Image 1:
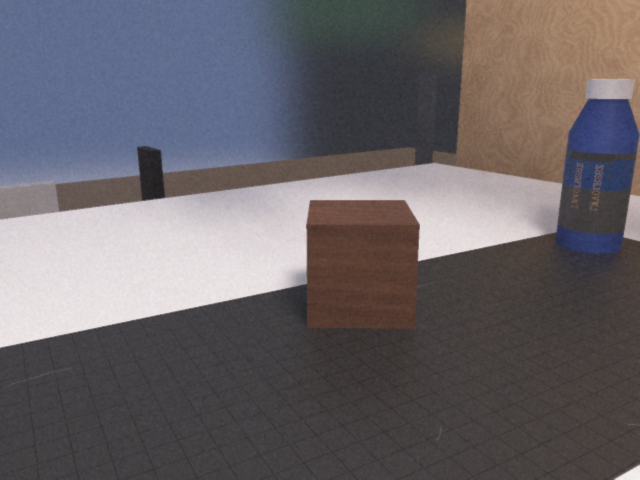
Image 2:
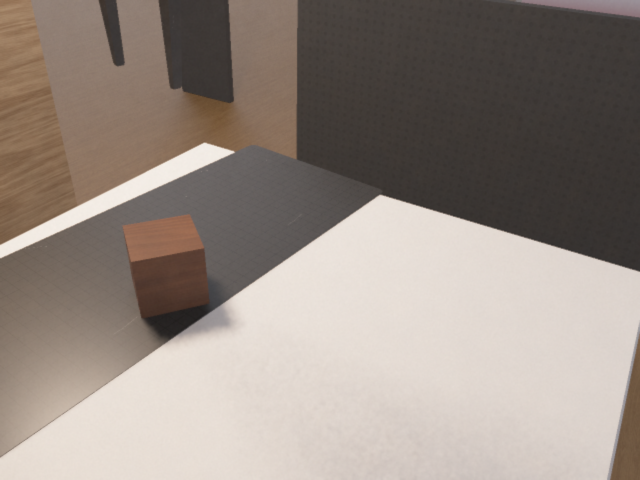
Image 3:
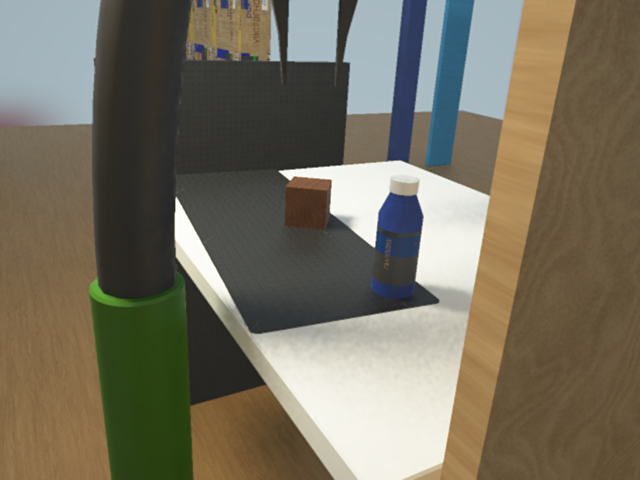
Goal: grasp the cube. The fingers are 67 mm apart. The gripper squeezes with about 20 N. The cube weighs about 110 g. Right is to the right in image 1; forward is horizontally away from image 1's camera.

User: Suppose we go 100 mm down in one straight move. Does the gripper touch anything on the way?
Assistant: No
